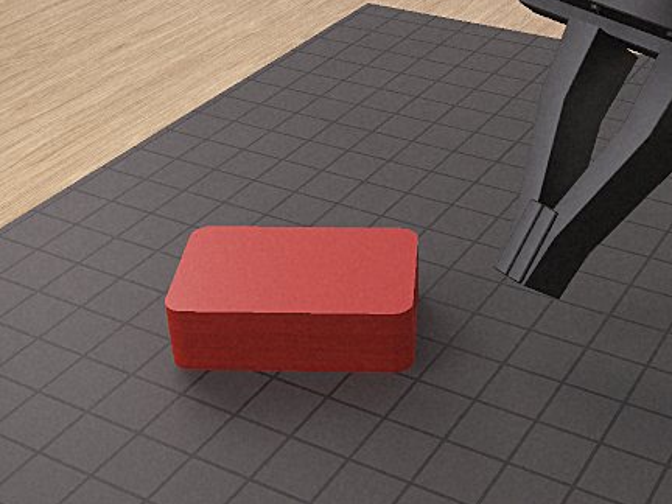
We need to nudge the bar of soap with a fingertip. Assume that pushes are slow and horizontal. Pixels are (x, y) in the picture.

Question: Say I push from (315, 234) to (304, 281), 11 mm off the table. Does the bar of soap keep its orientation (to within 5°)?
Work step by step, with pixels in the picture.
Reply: In the picture, it goes mostly down.
The center of mass is at (298, 296). Projected to the push's height, it's at (299, 300).
The push's line passes through the center of mass.
Pushing down, through the center of mass, slides it with almost no turn.
Answer: Yes
